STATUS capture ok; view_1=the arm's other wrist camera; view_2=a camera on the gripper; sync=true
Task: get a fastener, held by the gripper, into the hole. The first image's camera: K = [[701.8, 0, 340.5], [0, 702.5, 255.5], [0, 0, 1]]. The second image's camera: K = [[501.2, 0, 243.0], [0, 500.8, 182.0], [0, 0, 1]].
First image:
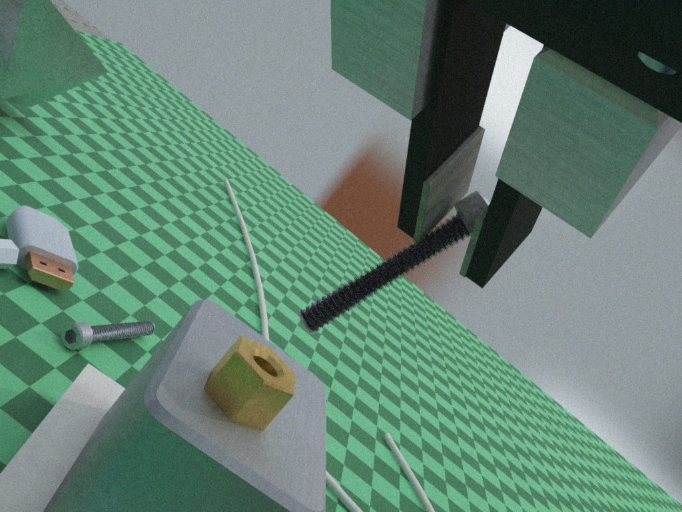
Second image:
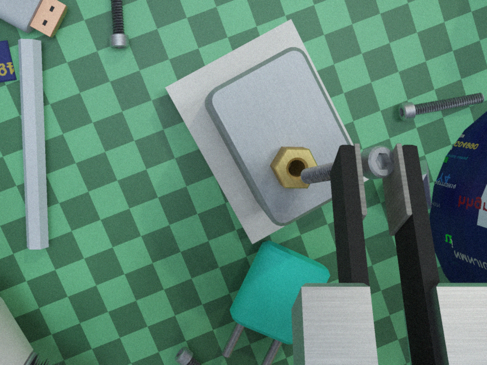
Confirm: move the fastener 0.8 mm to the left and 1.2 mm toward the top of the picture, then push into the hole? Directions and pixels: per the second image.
No. Swing the fastener's tail end 15° to the left and 12° toward the bottom of the picture, pivoting on its tip. Then make that move, and push it straight in.
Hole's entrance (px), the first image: (267, 363)
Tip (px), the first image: (305, 323)
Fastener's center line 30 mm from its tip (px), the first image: (451, 232)
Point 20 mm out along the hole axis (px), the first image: (337, 280)
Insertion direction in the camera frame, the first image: [-0.63, 0.75, 0.20]
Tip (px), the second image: (307, 176)
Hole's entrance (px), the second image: (297, 168)
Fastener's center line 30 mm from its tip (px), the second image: (364, 165)
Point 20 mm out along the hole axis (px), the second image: (312, 176)
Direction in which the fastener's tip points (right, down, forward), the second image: [-0.36, 0.08, 0.93]
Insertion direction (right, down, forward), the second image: [-0.11, -0.13, 0.99]
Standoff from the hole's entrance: 10.7 mm
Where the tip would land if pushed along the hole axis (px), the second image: (299, 172)
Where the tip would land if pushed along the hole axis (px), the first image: (267, 367)
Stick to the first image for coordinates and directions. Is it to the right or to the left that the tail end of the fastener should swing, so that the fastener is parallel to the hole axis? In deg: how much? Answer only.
Left, 18°
